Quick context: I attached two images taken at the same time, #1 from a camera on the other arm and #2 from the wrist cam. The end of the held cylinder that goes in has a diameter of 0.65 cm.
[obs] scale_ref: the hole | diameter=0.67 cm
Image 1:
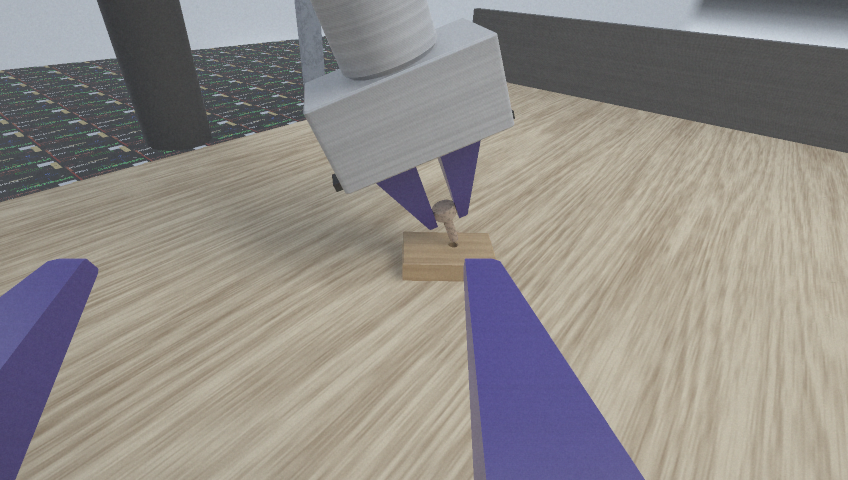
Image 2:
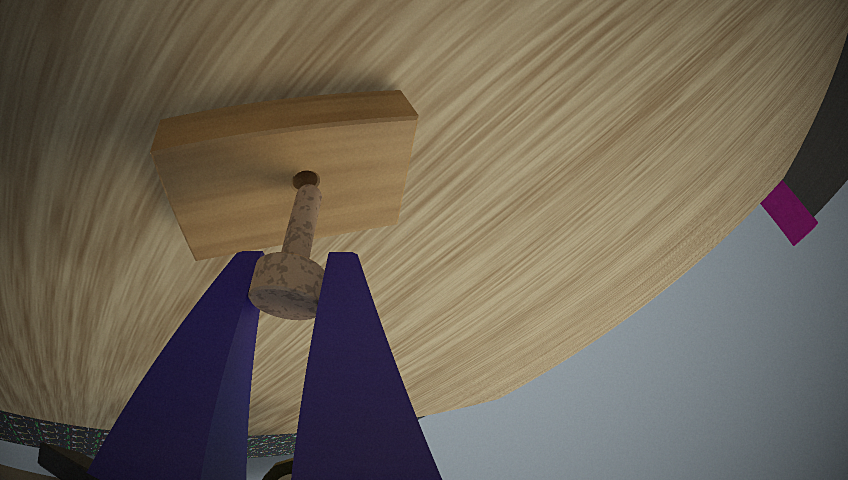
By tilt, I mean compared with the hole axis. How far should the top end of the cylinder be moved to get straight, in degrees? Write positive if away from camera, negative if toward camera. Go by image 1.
+8°
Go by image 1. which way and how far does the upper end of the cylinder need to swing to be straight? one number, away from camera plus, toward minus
+8°
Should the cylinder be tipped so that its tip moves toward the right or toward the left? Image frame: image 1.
Its tip should move toward the left.
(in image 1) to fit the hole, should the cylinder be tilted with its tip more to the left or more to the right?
left
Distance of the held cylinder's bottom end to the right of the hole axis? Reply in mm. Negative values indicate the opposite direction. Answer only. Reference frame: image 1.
+1.1
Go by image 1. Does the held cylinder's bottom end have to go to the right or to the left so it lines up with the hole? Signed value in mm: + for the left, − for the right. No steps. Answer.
+1.1
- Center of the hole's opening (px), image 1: [453, 244]
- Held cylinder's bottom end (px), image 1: [454, 241]
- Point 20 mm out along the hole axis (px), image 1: [455, 220]
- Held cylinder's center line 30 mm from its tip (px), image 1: [443, 209]
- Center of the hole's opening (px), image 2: [305, 182]
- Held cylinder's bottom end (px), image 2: [311, 187]
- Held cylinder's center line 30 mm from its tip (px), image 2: [287, 295]
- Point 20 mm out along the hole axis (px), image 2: [319, 240]
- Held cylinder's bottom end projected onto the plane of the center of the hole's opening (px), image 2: [309, 180]
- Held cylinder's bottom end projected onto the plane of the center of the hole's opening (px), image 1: [454, 244]
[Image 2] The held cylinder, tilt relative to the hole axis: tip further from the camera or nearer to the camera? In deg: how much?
Nearer, 2 deg
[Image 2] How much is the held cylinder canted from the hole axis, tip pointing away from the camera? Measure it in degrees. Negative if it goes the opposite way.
-2
